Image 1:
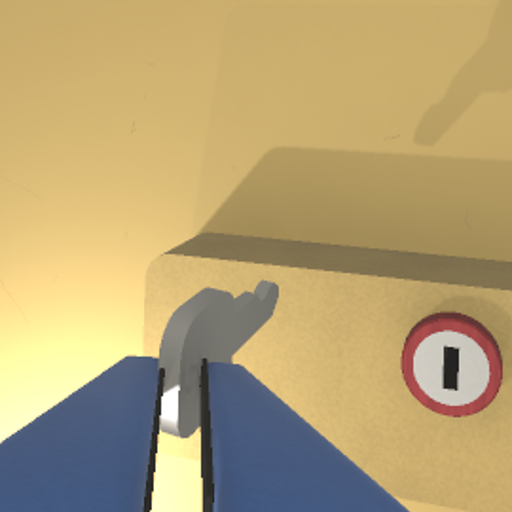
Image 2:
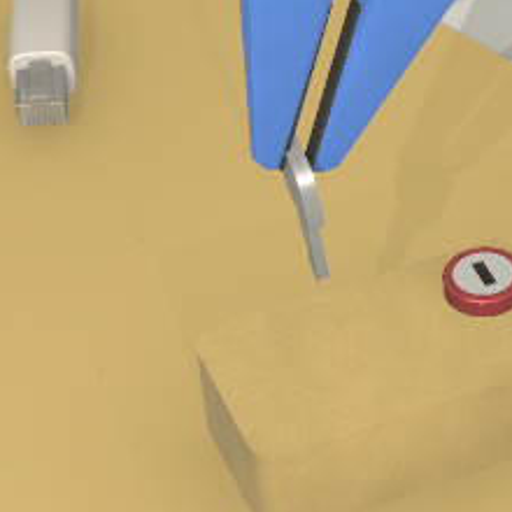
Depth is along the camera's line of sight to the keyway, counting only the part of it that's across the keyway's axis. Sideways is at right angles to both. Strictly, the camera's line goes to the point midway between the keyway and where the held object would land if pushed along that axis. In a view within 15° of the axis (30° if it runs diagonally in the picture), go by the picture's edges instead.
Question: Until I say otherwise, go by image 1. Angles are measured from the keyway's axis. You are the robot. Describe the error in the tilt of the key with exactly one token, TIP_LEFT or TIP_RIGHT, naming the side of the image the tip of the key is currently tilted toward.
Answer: TIP_RIGHT
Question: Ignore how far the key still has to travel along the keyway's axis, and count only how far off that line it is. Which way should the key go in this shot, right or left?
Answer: It should go right.
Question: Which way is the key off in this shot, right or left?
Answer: It's off to the left.
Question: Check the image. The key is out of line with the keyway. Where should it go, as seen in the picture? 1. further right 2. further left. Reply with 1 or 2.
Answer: 1
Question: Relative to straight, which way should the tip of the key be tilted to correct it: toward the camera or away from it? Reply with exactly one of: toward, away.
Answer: away
